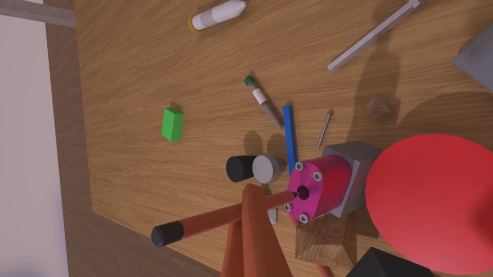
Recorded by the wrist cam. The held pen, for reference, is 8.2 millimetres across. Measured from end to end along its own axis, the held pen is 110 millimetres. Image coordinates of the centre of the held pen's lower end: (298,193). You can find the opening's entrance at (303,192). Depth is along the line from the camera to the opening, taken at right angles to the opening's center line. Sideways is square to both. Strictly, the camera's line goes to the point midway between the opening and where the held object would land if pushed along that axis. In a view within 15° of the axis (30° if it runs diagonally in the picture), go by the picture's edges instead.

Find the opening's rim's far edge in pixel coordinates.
(297,194)
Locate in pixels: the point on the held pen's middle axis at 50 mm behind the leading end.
(252,207)
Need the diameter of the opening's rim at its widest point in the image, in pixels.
15 px
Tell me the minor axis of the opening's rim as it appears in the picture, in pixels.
12 px
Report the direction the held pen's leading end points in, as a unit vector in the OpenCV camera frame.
[0.65, -0.01, 0.76]
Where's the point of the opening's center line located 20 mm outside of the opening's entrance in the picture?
(284,198)
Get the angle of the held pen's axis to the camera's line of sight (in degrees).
32°
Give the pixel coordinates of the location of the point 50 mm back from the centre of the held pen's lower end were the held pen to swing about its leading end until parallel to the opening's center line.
(246,211)
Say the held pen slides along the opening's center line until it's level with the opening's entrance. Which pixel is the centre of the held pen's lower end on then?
(300,192)
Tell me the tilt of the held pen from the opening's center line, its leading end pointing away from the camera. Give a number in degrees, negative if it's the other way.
6
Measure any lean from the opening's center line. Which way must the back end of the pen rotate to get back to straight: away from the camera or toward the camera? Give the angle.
Away from the camera, 6°
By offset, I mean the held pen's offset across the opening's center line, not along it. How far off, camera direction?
1.7 mm too far from the camera.
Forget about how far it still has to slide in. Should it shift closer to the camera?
Yes
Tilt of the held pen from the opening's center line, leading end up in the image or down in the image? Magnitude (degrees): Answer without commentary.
down, 1°
